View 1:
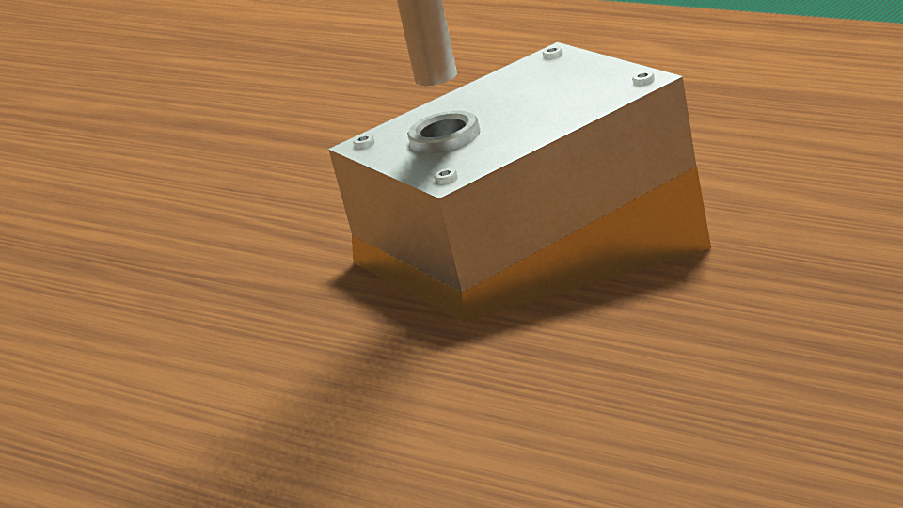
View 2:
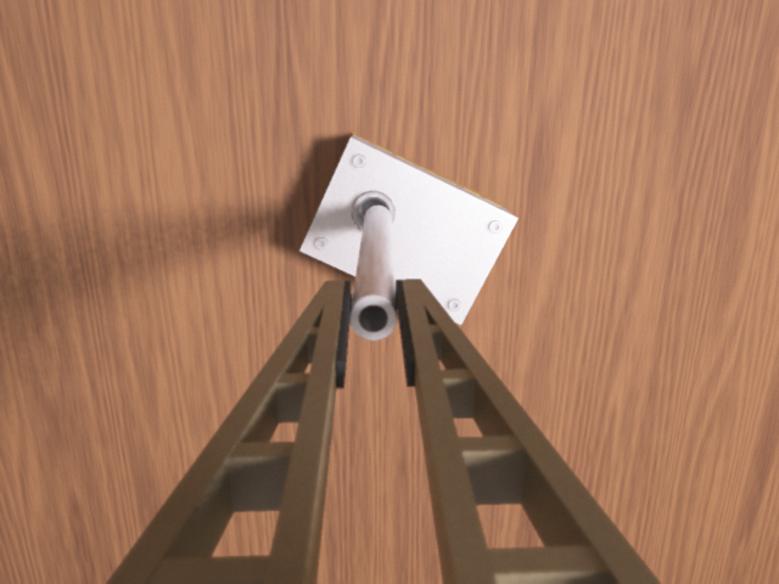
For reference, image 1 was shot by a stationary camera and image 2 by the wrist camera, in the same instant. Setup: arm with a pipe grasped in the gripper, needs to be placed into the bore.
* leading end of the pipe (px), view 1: (435, 76)
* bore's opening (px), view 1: (442, 125)
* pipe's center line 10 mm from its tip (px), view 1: (425, 29)
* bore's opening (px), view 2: (373, 213)
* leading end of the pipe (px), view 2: (377, 218)
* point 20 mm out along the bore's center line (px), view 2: (372, 224)
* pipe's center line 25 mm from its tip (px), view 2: (377, 235)
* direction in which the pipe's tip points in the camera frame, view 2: [-0.01, -0.29, 0.96]
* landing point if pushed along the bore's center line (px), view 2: (378, 213)
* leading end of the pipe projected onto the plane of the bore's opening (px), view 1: (446, 121)

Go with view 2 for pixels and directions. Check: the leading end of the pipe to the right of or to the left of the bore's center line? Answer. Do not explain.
right

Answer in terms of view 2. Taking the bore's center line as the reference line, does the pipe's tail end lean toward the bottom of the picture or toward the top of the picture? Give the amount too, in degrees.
1.2° down

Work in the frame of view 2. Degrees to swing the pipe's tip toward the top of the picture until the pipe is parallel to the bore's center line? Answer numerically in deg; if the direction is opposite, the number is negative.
-1.2
